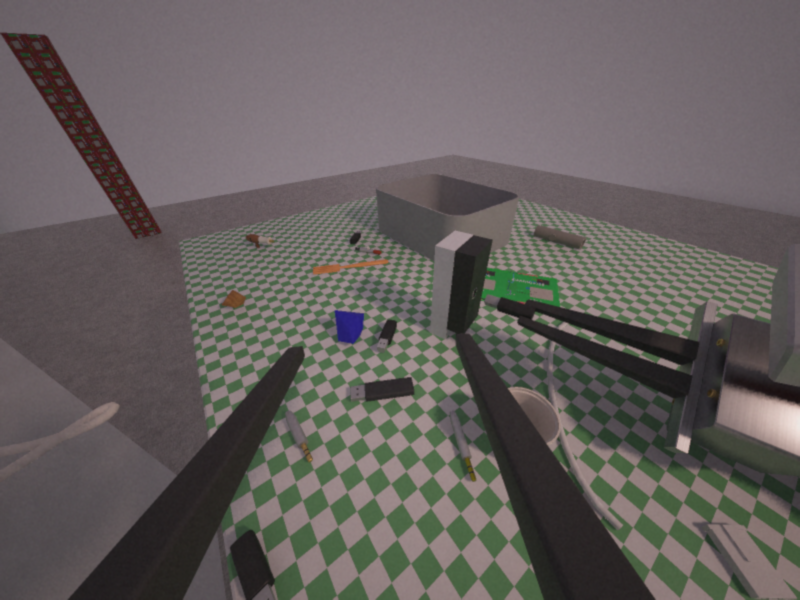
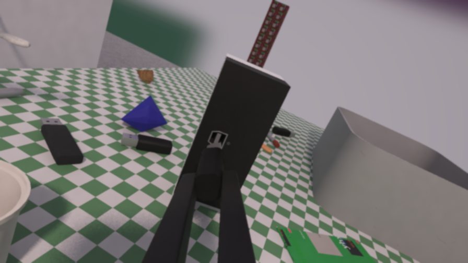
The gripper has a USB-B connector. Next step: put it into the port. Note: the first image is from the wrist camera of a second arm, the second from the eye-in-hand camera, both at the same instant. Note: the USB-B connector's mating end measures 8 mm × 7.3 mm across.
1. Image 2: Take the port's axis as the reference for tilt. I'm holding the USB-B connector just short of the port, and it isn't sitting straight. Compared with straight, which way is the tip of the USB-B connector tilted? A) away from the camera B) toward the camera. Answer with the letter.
A
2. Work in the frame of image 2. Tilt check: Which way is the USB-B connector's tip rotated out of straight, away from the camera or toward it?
The tip is rotated 2° away from the camera.
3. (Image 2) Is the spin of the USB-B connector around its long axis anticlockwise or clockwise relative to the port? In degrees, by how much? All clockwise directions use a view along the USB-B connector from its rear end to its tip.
27° anticlockwise
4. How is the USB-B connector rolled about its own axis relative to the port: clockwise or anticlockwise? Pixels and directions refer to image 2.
Anticlockwise
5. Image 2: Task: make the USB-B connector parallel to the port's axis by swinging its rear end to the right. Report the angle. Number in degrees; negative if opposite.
+1
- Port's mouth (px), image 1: (474, 293)
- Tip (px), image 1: (485, 299)
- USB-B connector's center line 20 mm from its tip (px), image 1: (508, 306)
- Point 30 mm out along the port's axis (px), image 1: (507, 305)
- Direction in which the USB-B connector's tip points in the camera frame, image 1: [-0.80, -0.32, 0.51]
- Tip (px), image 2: (214, 149)
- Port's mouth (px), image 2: (217, 139)
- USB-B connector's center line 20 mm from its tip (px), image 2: (212, 165)
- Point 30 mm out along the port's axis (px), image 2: (214, 163)
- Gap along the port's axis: 11.3 mm
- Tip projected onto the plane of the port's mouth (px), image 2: (215, 141)
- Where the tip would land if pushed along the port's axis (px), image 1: (473, 295)
